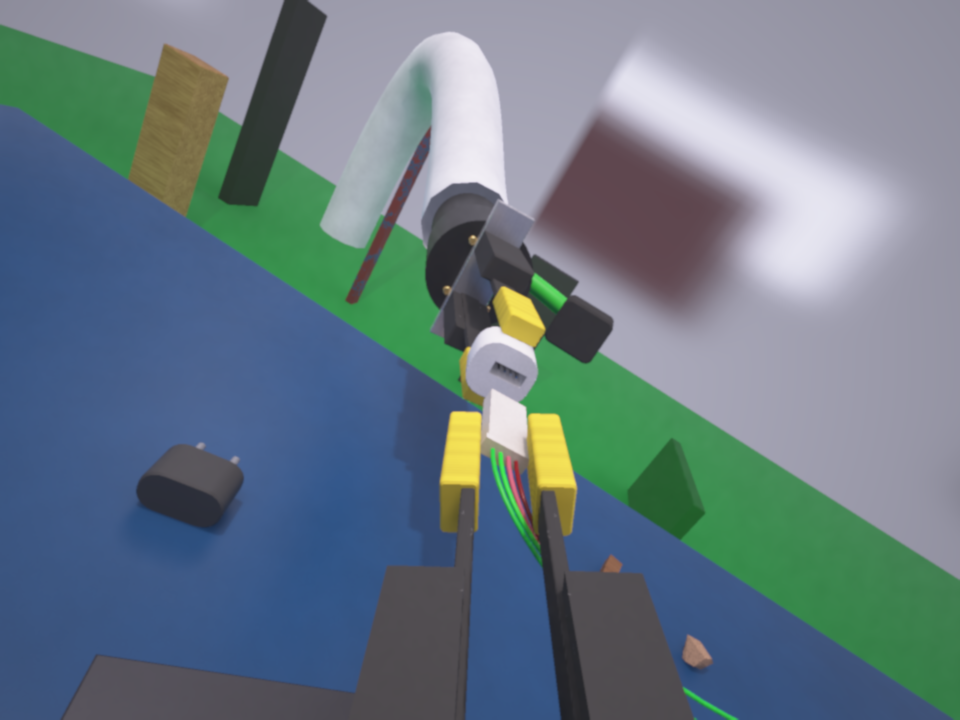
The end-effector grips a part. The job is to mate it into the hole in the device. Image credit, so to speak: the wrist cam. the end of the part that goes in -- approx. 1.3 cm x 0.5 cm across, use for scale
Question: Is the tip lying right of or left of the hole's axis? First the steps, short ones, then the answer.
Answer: Tip at (504, 403), hole at (507, 374)
Gap along the axis ≈ 20.6 mm
Pushed straight in, it lands at (503, 376)
Its miss has a component of 4.5 px left
Scale that way ≈ 2.71 px/mm
Offset = 4.5 / 2.71 = 1.7 mm
Answer: Left
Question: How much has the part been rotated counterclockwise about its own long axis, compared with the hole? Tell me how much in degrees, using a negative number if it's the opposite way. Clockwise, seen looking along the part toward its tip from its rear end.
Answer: -3
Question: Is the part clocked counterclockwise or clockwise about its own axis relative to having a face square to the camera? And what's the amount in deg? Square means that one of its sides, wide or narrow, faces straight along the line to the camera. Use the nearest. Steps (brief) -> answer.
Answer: Across its tip, its midline runs from (487, 393) to (521, 412)
Square to the camera, that would run from (485, 402) to (524, 403)
So it's rolled about 31° clockwise
Answer: Clockwise, 31°
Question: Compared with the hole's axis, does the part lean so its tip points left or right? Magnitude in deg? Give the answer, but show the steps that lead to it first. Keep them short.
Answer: Tip at (504, 403)
20 mm back along its center line: (504, 436)
If it were straight, that would be at (506, 435)
The difference has a component of 2.0 px left
At about 3.42 px/mm, that's 2.0 / 3.42 = 0.6 mm
Its rear end leans asin(0.6 / 20) = 2° that way, so its tip points right
Answer: Right, 2°
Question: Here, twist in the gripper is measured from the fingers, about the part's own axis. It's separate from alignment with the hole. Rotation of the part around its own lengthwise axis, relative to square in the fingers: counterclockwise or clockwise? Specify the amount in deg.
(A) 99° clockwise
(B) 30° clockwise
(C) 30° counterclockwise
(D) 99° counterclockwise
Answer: B
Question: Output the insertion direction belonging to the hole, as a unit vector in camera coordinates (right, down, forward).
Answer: [0.02, -0.40, 0.92]
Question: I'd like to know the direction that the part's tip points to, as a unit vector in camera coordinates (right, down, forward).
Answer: [0.05, -0.40, 0.91]
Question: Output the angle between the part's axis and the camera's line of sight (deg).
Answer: 29°
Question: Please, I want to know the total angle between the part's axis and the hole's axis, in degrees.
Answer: 2°
